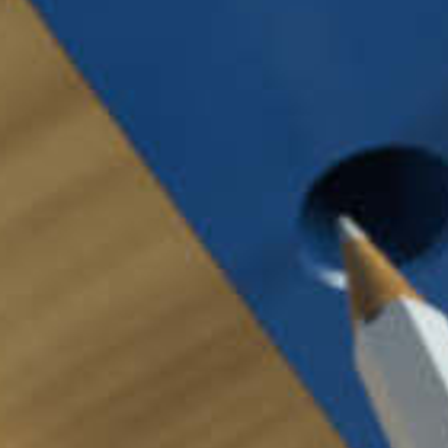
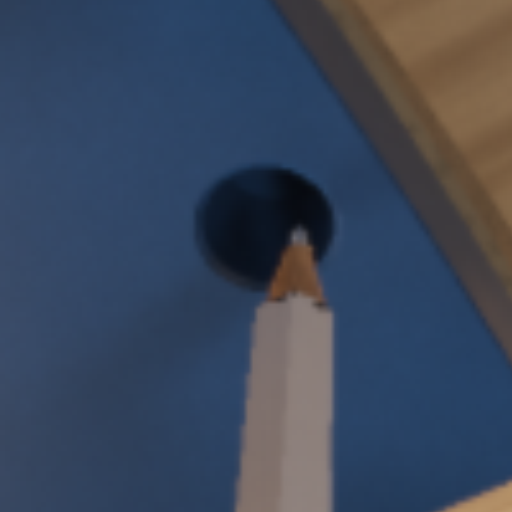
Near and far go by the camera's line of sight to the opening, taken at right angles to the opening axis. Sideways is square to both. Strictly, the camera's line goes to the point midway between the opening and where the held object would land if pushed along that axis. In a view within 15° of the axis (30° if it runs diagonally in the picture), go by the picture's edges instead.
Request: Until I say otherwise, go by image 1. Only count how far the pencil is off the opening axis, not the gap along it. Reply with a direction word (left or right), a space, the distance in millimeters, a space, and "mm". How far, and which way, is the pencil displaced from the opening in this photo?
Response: left 2.9 mm
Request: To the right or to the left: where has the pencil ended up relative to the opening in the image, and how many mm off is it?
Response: To the left, 2.9 mm
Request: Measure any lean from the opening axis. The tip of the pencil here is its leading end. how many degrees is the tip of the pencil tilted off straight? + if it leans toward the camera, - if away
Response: -2°
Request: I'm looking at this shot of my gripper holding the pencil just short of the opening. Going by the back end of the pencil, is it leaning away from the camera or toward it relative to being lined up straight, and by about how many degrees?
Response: Toward the camera, 2°
